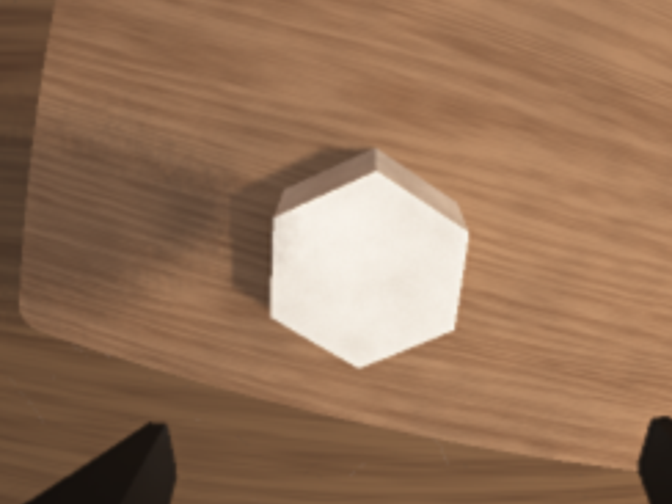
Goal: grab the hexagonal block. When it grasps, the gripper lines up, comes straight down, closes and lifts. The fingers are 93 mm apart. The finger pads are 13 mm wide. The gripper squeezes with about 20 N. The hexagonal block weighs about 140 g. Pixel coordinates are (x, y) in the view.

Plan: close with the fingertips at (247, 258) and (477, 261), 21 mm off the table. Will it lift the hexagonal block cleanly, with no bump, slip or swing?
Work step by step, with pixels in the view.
Way in: clear.
The fingers overlap it by 12 mm from their tips.
Width at the pads: 73 mm
Once gripped, the pads press on it head-on.
Weight: about 140 g
Center of mass: (367, 258), 2 mm horizontally from the middle of where it's gripped
The pads can hold that.
Answer: Yes
